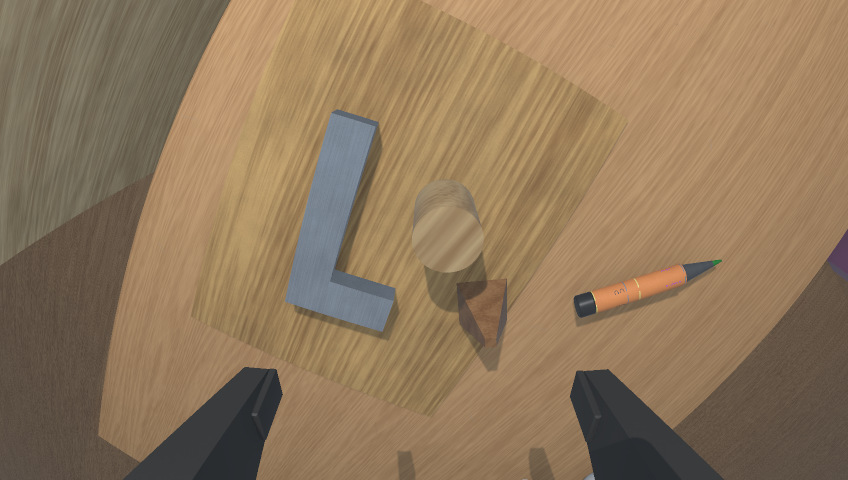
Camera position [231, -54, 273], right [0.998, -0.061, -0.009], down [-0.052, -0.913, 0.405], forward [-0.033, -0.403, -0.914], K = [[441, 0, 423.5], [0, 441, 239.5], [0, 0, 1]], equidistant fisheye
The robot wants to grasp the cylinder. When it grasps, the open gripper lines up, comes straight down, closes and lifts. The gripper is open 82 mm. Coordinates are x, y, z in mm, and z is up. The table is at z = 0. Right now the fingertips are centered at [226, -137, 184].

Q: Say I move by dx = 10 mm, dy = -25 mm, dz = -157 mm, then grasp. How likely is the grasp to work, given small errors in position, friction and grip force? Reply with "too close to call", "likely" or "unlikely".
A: likely
